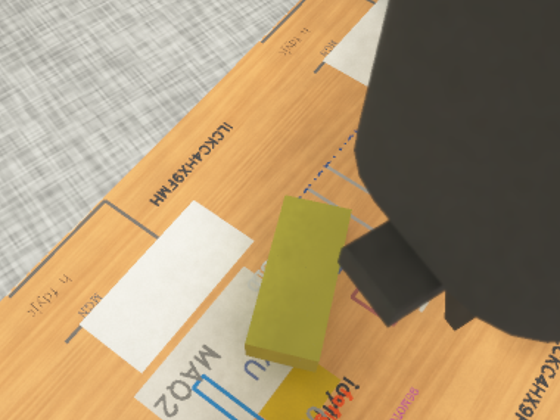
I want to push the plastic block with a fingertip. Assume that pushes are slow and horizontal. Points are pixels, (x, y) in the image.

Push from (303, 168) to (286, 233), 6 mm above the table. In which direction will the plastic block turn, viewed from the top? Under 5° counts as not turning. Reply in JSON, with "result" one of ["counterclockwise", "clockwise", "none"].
{"result": "counterclockwise"}
